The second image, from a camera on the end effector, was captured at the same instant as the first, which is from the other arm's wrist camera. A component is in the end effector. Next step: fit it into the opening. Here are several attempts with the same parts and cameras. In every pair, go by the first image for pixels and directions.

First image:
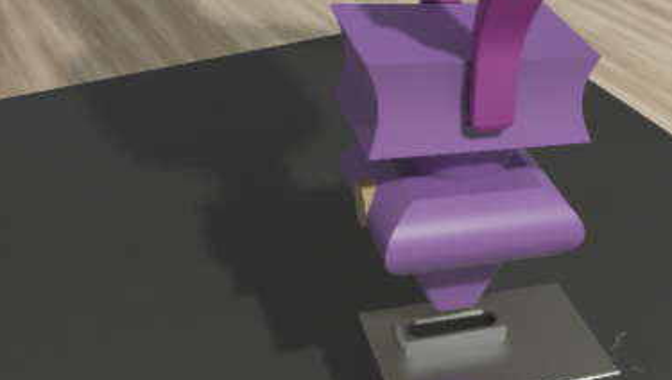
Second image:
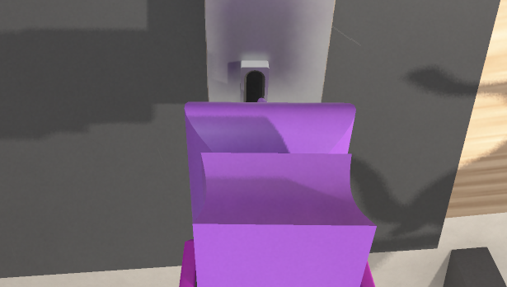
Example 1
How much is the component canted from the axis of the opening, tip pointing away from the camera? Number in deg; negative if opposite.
1
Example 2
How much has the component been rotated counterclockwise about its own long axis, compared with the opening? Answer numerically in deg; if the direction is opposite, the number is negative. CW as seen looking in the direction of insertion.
0
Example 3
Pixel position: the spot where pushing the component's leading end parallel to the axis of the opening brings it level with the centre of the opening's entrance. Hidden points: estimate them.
x=454, y=328

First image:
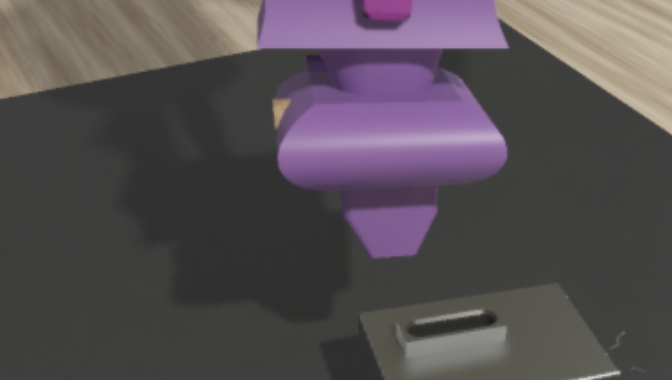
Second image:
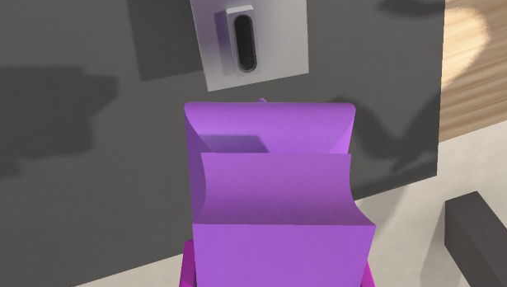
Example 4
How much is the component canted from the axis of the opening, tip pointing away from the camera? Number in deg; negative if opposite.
-8
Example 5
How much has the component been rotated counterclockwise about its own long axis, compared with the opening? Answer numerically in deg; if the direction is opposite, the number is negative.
-7
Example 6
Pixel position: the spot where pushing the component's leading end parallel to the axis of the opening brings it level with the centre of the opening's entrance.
x=394, y=332

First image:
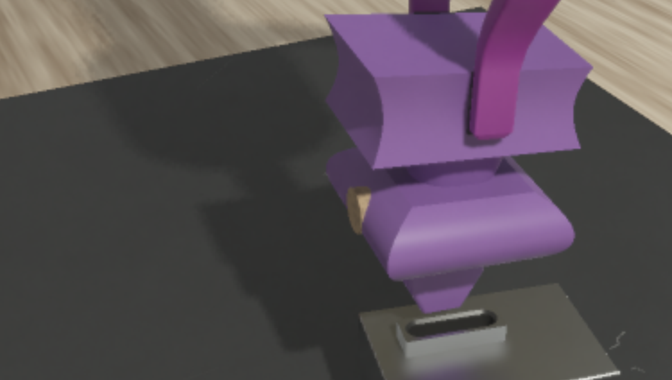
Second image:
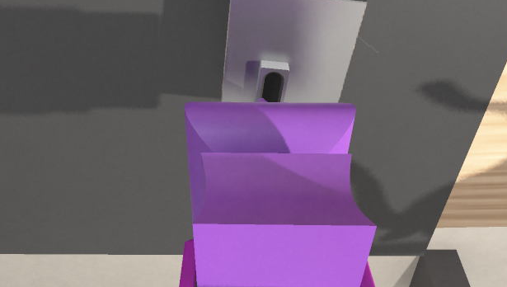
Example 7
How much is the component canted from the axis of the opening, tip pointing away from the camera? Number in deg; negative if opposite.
1
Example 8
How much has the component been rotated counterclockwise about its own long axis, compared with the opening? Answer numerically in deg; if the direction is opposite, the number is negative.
5
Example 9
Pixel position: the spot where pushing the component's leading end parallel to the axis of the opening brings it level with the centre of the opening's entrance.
x=441, y=317

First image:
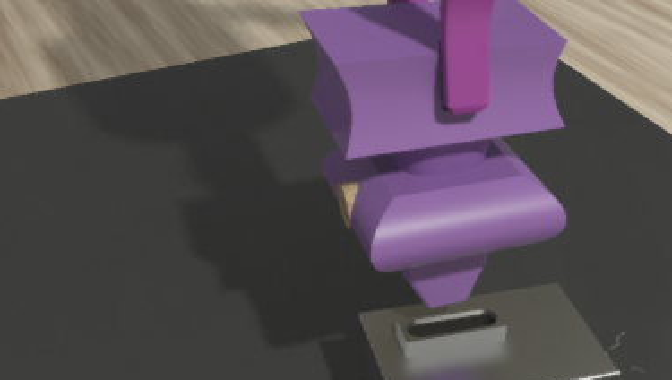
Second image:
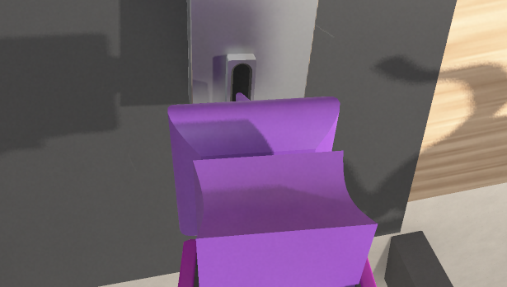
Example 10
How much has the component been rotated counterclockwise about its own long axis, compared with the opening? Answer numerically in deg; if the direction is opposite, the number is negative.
2
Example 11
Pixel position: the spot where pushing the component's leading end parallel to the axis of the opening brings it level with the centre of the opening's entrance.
x=446, y=320

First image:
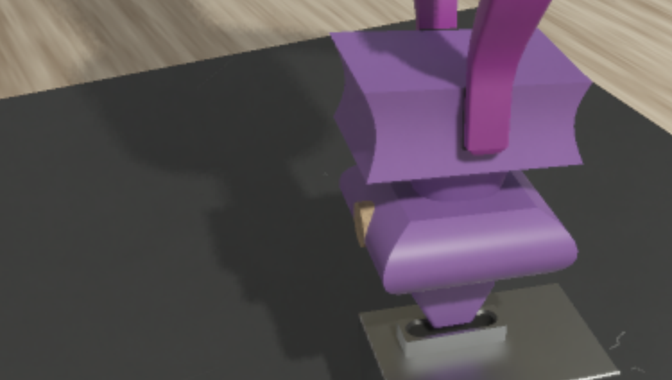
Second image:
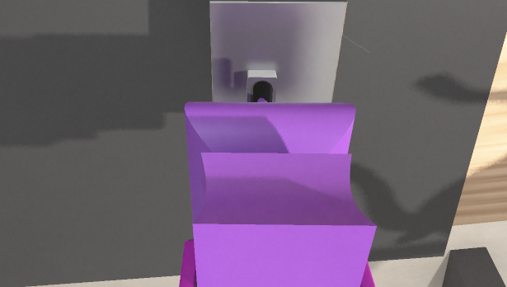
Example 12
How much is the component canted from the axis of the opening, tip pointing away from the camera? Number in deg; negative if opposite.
0
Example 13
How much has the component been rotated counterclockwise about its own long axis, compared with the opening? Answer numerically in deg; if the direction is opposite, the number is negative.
0
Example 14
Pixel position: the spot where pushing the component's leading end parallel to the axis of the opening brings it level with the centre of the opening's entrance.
x=452, y=322
